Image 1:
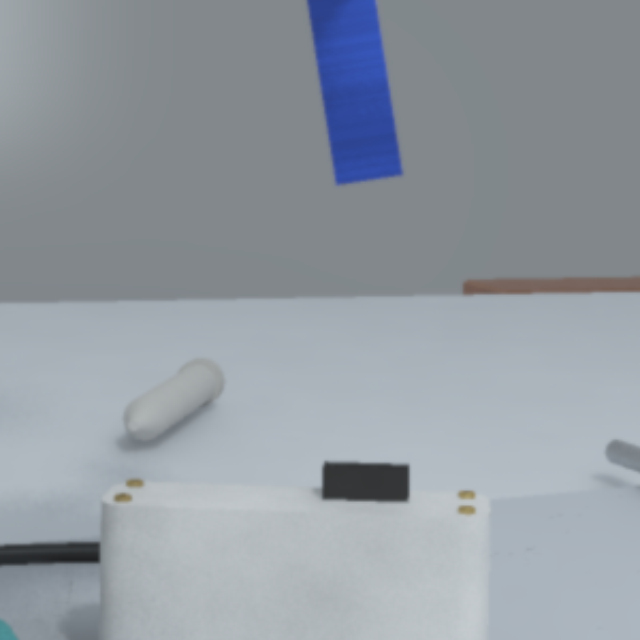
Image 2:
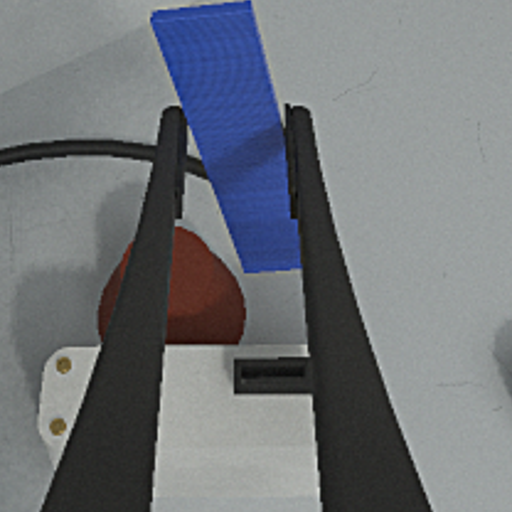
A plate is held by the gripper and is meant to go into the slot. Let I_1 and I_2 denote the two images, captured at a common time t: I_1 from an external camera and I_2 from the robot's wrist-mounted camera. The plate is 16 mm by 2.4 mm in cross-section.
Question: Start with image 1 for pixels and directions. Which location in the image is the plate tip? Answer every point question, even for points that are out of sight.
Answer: (369, 180)
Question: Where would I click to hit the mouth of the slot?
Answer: (366, 465)
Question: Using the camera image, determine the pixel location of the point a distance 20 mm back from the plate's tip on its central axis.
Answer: (356, 97)
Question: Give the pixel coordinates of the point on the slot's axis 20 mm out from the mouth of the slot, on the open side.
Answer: (367, 383)
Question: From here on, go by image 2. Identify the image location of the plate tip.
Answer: (280, 266)
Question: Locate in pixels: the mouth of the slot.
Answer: (272, 370)
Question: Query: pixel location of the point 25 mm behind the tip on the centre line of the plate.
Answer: (263, 210)
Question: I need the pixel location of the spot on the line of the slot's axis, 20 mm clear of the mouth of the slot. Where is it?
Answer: (274, 340)
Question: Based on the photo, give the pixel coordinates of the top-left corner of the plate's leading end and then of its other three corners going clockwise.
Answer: (244, 263), (317, 258), (317, 268), (244, 274)
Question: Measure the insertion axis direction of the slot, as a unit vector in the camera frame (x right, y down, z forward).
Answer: [0.00, 0.65, 0.76]
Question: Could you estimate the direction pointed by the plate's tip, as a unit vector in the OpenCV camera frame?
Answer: [0.17, 0.64, 0.75]
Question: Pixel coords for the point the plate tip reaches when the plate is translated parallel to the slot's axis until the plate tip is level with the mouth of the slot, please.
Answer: (272, 385)
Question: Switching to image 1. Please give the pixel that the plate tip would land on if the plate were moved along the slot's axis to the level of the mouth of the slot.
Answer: (364, 468)
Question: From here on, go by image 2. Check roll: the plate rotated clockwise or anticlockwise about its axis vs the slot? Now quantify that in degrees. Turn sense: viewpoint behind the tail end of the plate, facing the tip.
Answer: 0°
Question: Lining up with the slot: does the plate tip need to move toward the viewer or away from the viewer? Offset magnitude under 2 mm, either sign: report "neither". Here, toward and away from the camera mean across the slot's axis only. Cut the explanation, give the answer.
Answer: Away
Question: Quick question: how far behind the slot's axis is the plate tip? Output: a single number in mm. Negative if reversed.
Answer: -4.0
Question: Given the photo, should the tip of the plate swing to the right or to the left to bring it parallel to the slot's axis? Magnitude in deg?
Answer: 10° left
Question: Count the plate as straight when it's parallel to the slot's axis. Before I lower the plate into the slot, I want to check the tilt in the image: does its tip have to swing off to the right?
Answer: No
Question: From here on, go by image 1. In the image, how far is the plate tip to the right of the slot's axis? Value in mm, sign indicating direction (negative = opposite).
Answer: -0.4
